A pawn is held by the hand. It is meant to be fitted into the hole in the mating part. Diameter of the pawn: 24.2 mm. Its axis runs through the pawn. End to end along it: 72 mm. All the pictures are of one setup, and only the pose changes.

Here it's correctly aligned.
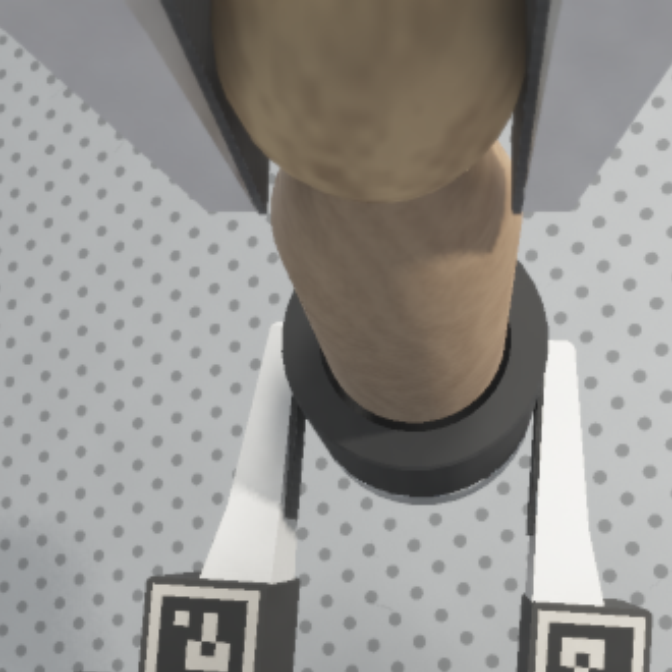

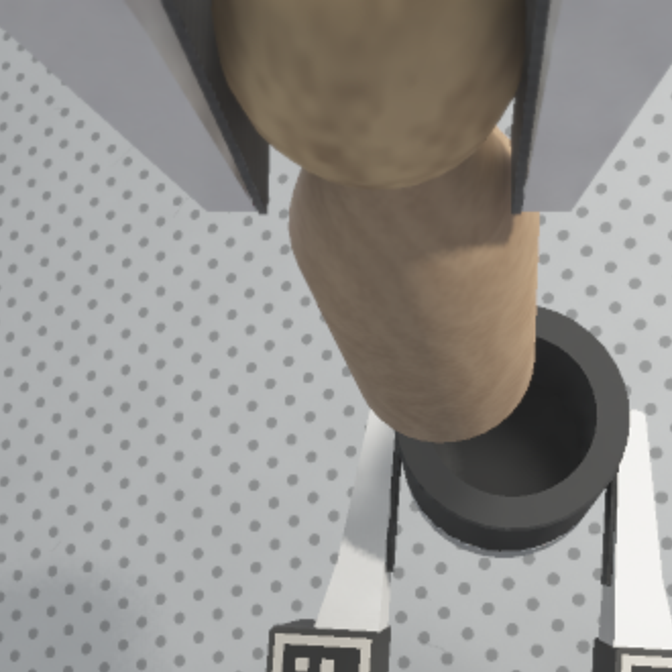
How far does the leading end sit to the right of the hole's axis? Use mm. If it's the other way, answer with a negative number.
-10.2
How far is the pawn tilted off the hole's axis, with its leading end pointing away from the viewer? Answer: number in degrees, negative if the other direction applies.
-2
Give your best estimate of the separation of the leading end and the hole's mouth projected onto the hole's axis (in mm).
18.3

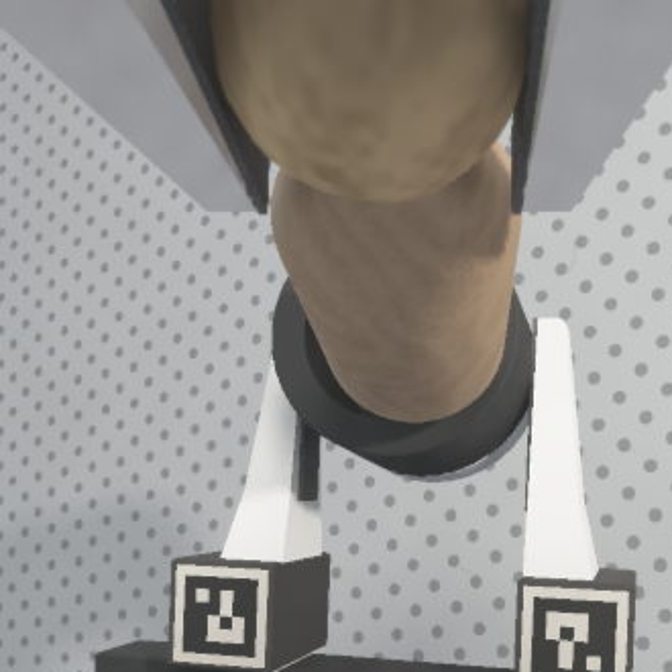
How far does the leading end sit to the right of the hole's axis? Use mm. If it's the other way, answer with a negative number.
4.7
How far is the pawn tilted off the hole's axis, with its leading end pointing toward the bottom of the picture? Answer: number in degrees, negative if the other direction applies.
3
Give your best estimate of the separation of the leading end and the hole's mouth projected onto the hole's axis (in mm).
5.5

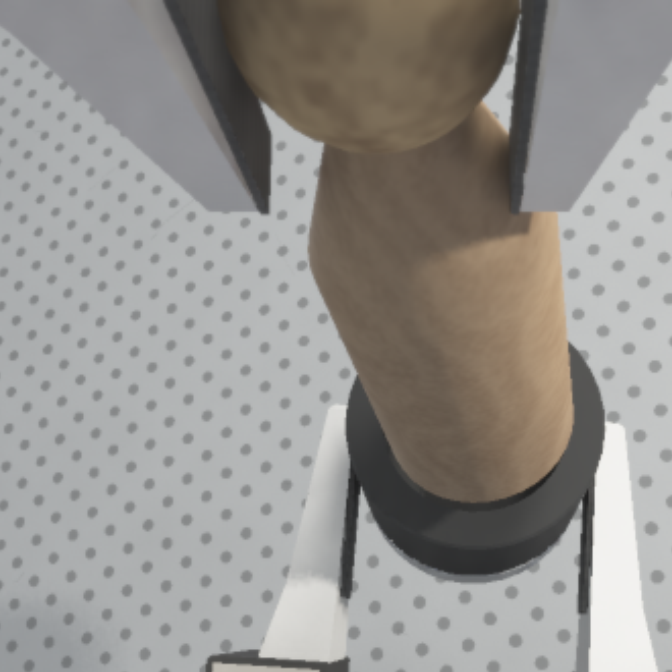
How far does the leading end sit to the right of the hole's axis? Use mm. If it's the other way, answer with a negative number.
0.7
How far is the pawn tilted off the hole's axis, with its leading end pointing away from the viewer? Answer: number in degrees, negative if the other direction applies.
-11
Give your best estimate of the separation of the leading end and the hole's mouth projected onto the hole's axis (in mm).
8.0

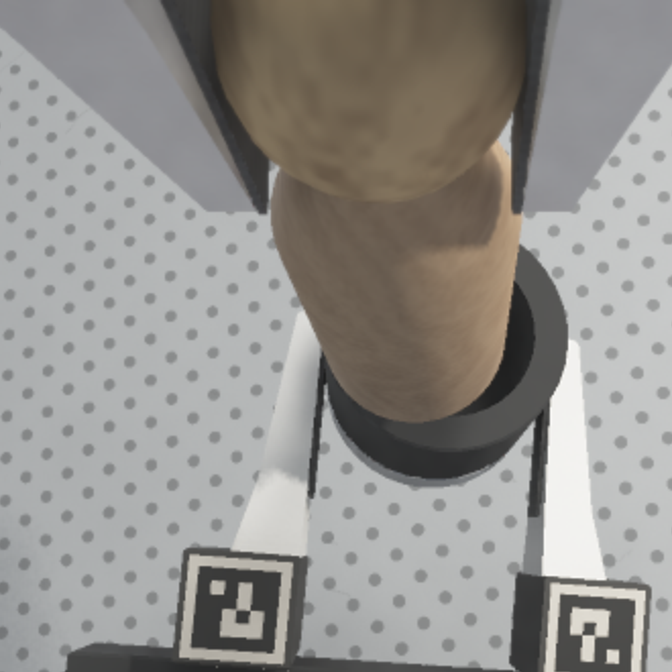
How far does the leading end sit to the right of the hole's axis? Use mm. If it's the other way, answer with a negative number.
-4.3
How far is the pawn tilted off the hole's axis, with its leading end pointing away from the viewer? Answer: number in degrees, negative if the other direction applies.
2
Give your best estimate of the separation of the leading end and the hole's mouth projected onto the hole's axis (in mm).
10.3

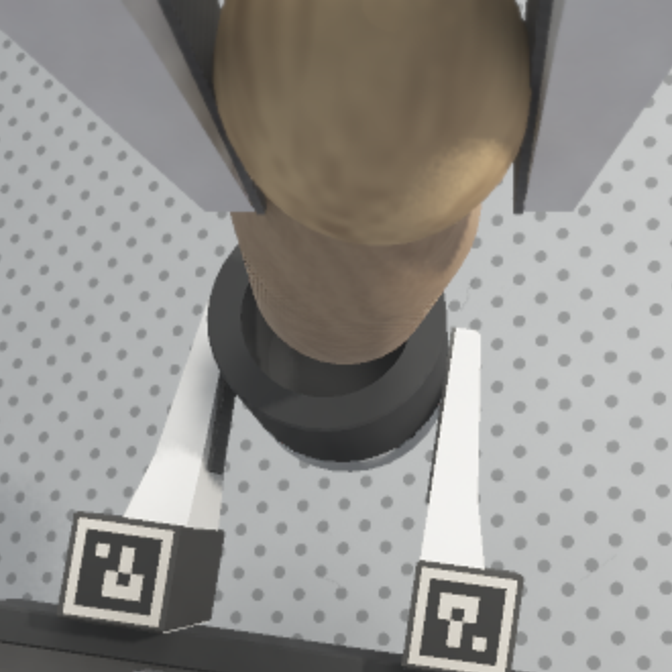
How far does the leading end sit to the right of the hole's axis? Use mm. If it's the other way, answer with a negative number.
4.0
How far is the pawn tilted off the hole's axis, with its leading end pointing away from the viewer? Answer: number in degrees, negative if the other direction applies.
14
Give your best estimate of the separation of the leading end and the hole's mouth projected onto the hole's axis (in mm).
16.5
